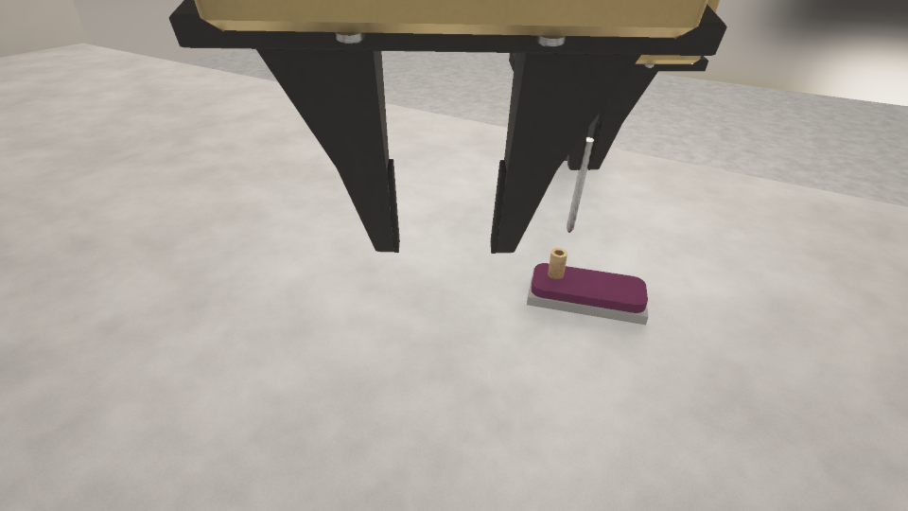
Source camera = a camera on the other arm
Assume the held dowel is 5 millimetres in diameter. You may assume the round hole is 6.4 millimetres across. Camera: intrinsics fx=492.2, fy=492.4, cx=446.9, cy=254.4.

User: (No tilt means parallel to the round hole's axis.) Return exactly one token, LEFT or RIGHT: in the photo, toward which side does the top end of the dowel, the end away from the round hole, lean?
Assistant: RIGHT
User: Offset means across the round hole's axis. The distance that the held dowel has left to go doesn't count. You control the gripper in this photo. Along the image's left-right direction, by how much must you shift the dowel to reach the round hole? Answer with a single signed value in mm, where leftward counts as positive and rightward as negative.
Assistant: +4 mm
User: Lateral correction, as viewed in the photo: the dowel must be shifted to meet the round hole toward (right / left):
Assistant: Left
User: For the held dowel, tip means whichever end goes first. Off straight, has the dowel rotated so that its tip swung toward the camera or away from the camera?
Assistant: Away from the camera
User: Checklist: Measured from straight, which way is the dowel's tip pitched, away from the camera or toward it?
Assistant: The tip is pitched 5.8° away from the camera.
